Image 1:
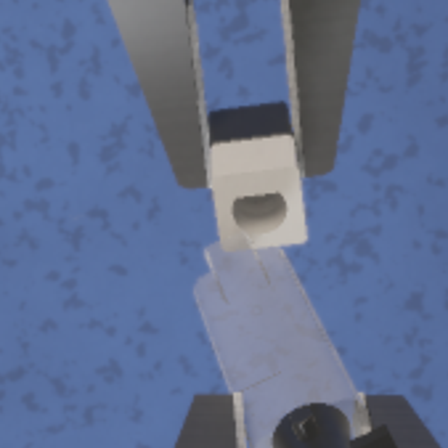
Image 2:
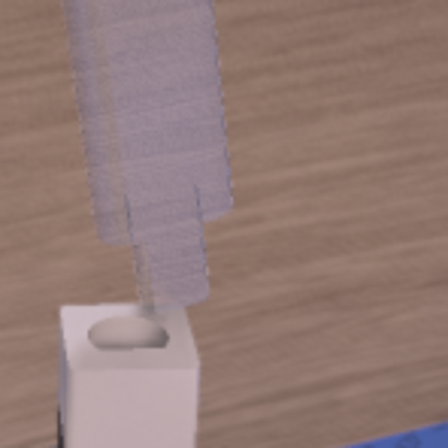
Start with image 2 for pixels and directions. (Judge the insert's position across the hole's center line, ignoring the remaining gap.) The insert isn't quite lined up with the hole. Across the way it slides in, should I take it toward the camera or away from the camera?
toward
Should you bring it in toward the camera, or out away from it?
In toward the camera
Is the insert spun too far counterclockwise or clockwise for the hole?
Counterclockwise
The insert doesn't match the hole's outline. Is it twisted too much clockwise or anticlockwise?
anticlockwise
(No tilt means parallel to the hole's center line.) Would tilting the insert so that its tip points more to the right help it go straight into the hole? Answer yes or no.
no
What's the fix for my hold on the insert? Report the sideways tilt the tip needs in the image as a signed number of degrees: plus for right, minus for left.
-8°
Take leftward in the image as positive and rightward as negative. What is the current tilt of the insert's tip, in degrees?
-8°
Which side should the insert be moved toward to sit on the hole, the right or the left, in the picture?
left
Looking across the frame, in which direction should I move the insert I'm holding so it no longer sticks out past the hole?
To the left.
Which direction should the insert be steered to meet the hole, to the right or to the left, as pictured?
It should be steered to the left.
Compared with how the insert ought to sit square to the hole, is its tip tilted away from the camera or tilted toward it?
Away from the camera
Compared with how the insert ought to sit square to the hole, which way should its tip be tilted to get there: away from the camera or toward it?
Toward it
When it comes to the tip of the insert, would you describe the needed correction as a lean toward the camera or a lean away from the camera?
Toward
